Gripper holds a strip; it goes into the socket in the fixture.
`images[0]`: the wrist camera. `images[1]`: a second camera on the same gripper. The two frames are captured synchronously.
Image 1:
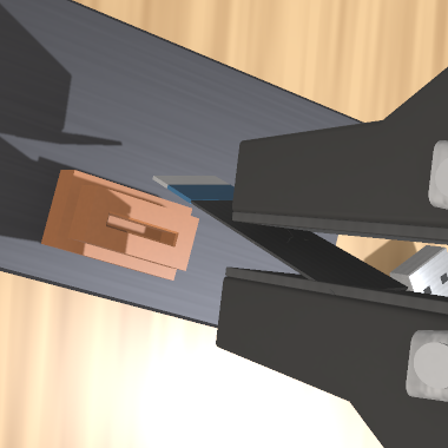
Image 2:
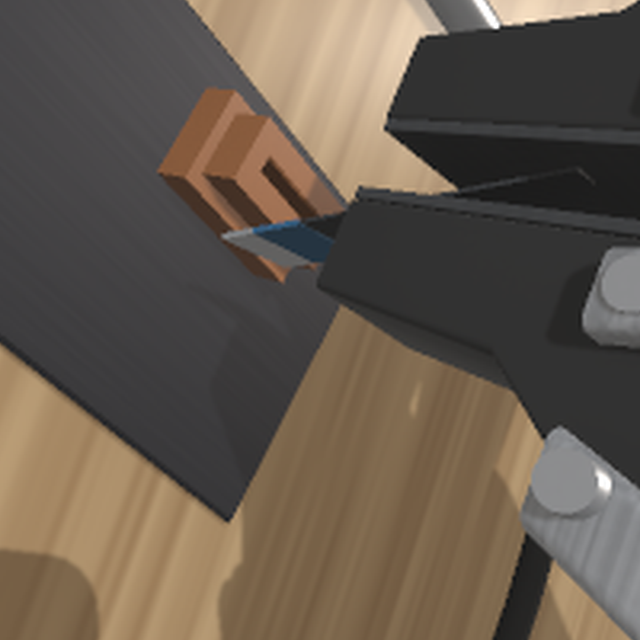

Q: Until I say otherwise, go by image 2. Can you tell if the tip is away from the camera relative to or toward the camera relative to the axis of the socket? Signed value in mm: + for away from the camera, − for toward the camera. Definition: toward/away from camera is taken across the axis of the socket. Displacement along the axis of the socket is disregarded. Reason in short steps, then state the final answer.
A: Image 2: tip at [254, 251], socket at [292, 195]
Image 1: tip at [184, 177], socket at [143, 229]
Let g be the gap along the axis, d the offset away from image 2's camera, and s the offset downward in image 2
s ≈ 7.5 mm
In image 2 it looks -3.0 mm out along the axis: 0.8 g + 0.6 d - 0.02 s = -3.0
In image 1 it looks 5.2 mm out along the axis: 0.58 g - 0.78 d - 0.26 s = 5.2
Solving: g = 2.1 mm, d = -7.6 mm
Final answer: -7.6
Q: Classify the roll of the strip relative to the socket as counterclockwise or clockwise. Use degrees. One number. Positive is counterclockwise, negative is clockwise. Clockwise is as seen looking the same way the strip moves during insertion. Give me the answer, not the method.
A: 16
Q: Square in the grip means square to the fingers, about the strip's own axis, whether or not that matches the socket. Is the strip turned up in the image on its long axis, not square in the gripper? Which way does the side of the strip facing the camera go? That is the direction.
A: no
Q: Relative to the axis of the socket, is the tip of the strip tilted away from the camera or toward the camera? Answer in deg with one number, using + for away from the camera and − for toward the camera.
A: -3
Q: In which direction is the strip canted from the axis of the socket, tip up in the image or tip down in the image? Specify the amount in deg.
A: down, 20 deg
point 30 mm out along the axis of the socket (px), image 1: [282, 250]
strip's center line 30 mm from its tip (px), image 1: [323, 261]
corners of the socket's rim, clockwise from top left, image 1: [110, 213], [177, 233], [174, 245], [107, 224]
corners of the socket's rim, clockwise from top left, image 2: [269, 158], [320, 218], [313, 231], [262, 171]
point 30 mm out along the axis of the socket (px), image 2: [540, 240]
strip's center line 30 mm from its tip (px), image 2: [518, 205]
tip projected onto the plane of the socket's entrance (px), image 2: [240, 247]
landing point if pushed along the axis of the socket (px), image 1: [176, 177]
